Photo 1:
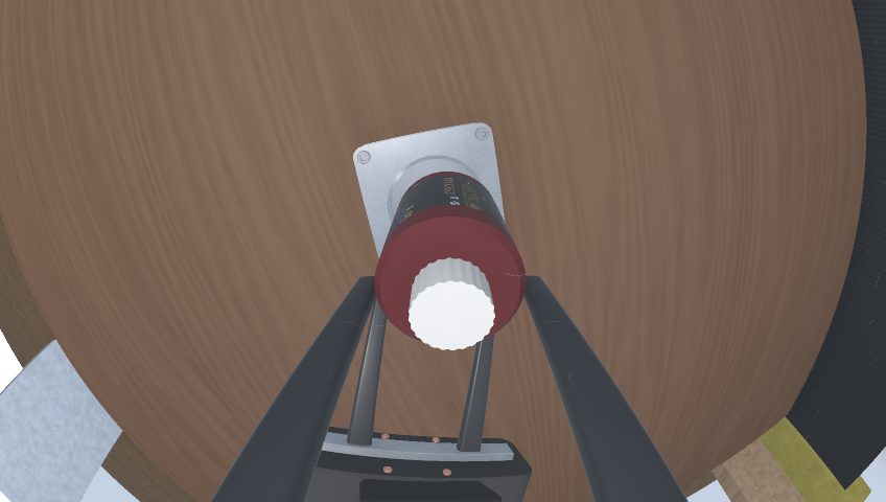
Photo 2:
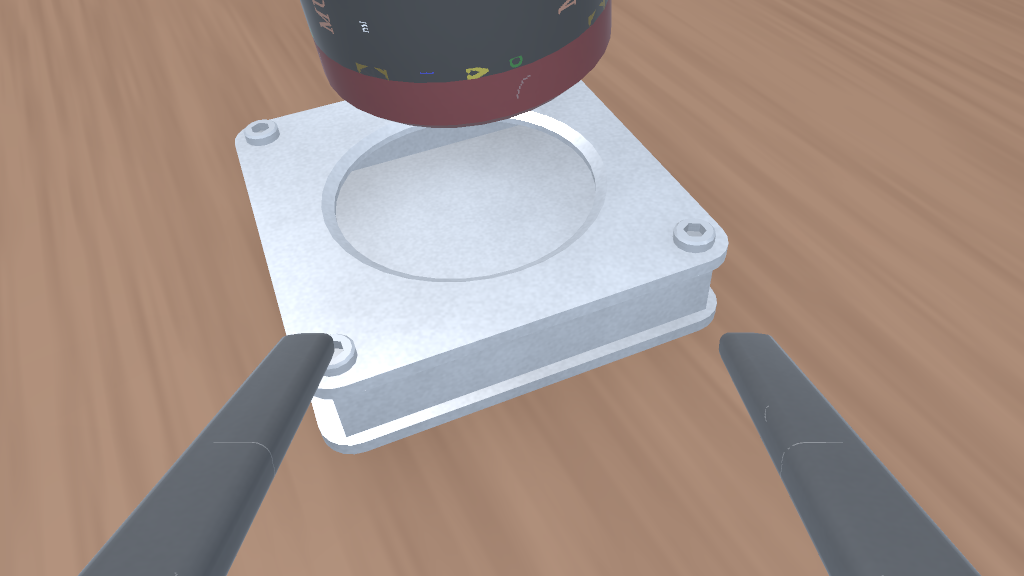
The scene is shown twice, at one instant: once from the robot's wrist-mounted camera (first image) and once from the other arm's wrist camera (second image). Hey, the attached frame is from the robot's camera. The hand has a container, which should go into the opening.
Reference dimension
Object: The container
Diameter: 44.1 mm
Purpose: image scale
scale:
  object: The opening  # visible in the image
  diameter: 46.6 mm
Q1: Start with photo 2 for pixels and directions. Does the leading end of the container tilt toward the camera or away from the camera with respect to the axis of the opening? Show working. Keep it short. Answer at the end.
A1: If it were straight, the container would be seen about 63° from end-on
It's seen about 59° from end-on
Its tail end leans 63 - 59 = 4° toward the camera, so its leading end points away from the camera
=> Away
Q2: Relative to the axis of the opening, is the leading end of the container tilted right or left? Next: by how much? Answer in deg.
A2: Right, 3°
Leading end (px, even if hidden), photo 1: (447, 219)
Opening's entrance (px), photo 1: (436, 204)
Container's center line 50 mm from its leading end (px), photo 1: (449, 277)
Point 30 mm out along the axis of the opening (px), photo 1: (440, 222)
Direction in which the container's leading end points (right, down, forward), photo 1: [-0.01, -0.45, 0.89]
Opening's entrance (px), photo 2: (464, 182)
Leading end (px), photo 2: (467, 46)
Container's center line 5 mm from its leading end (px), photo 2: (462, 16)
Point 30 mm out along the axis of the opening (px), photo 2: (444, 22)
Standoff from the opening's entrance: 25.8 mm
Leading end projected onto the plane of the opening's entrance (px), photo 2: (481, 180)
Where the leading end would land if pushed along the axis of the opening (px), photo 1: (442, 205)
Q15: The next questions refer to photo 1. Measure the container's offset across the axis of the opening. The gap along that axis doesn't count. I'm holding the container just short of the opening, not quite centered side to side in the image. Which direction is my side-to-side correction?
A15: Leftward.
